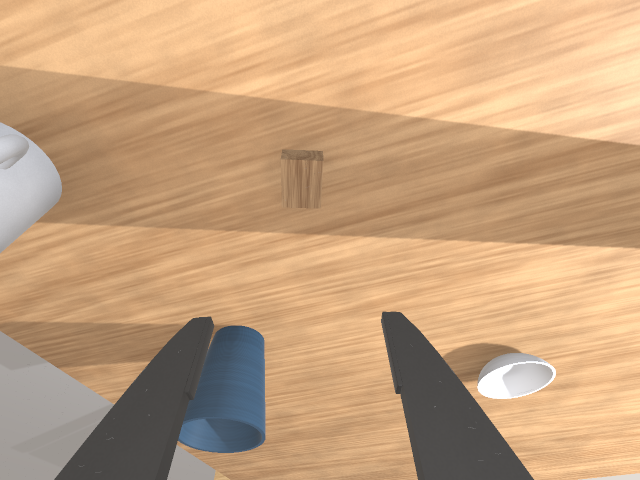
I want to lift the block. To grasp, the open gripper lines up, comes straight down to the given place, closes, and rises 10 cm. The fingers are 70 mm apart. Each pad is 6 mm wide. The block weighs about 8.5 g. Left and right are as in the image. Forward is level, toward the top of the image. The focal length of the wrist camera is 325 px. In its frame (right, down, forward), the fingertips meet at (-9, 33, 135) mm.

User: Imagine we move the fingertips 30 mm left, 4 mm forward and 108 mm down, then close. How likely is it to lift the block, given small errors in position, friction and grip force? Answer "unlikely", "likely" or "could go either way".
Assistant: unlikely
